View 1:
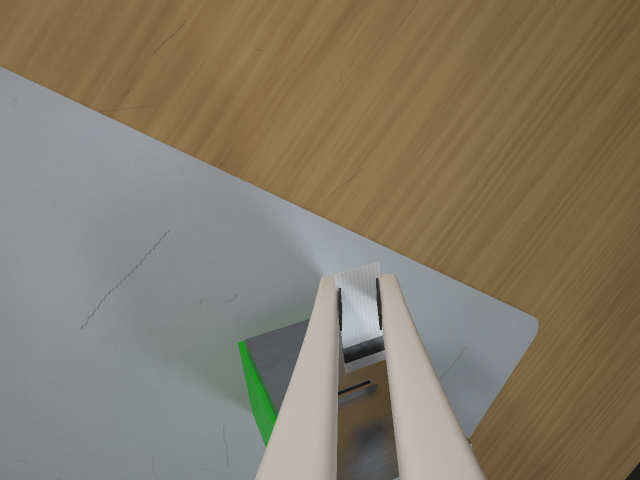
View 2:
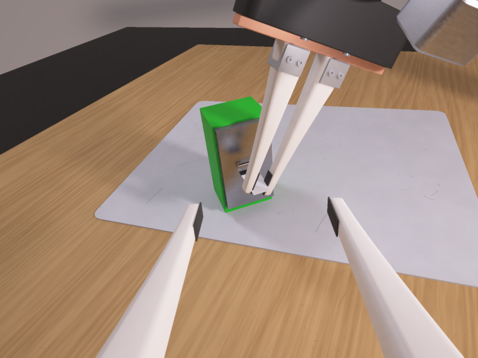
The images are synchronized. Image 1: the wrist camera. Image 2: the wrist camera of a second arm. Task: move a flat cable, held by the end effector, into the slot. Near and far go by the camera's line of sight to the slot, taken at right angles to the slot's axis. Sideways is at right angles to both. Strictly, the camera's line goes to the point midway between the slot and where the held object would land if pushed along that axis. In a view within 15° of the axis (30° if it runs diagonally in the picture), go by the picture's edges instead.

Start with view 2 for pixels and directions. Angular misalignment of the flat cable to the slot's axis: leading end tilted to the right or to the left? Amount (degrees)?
0 deg
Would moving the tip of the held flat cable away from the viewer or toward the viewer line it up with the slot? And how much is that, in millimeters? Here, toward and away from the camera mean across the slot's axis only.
away, 6 mm
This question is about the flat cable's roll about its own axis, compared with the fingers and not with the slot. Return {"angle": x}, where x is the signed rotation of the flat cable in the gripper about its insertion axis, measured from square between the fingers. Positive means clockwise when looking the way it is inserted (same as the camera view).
{"angle": -24}
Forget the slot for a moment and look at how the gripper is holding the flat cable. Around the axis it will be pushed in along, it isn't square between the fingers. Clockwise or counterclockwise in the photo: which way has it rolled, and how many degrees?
counterclockwise, 24 degrees
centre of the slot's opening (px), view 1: (350, 388)
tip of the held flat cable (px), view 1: (366, 365)
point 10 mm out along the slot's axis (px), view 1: (348, 365)
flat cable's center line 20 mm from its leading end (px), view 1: (361, 315)
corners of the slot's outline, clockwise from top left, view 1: (328, 394), (369, 379), (371, 382), (330, 397)
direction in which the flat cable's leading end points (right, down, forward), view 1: [0.12, 0.90, 0.41]
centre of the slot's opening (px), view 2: (246, 163)
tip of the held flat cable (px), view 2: (245, 167)
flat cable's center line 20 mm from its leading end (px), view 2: (254, 180)
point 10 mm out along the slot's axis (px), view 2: (250, 168)
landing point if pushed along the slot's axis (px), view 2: (241, 160)
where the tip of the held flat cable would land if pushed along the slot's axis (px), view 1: (368, 390)
